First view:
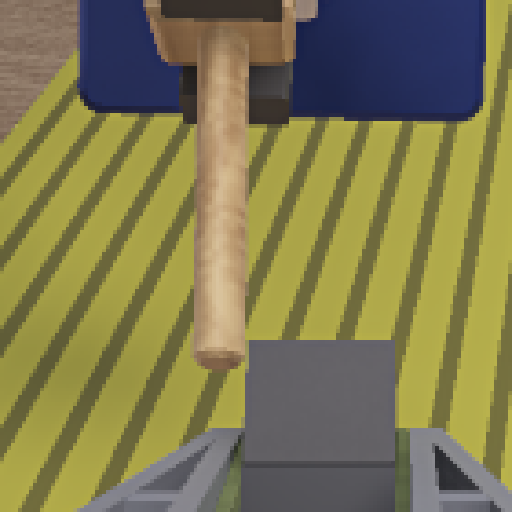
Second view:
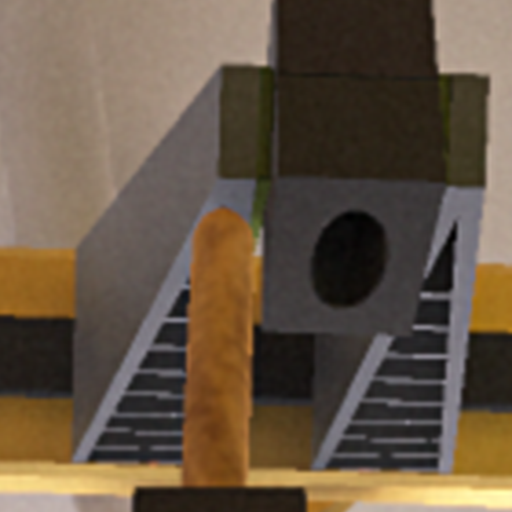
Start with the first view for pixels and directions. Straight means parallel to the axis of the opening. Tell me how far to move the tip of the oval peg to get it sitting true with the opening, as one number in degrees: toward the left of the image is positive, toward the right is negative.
2°
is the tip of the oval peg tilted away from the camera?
yes
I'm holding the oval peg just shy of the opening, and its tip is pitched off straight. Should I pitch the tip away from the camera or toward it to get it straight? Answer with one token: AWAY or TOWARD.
TOWARD
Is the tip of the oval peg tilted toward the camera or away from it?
away
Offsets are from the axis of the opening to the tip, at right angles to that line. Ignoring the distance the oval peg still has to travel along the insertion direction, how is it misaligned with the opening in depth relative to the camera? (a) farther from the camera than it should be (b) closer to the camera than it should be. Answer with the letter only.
a
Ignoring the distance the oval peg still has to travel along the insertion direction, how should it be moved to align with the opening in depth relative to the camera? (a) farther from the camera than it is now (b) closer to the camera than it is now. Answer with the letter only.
b
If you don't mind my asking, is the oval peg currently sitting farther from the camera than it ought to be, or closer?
farther
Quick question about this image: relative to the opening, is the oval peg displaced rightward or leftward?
It's displaced leftward.
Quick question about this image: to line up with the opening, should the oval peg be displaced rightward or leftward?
It should be displaced rightward.
